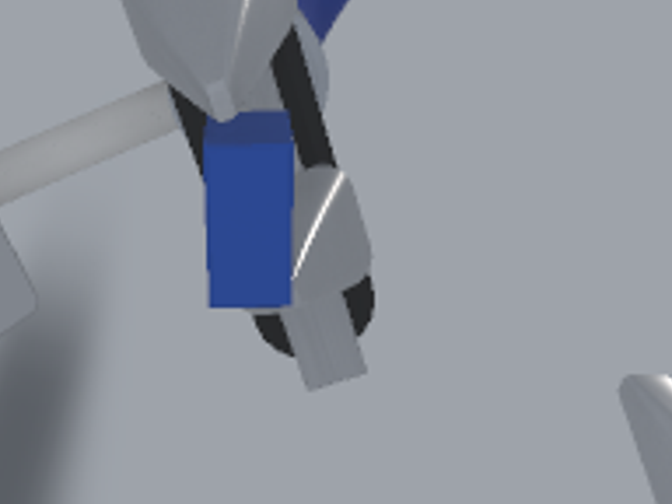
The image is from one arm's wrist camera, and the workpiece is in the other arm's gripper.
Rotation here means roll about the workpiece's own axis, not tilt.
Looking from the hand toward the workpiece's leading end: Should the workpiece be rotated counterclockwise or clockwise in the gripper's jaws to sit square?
Clockwise
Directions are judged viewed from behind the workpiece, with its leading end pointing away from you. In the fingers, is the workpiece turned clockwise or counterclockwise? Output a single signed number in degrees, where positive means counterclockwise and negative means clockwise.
18
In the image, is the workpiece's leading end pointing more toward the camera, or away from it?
Toward
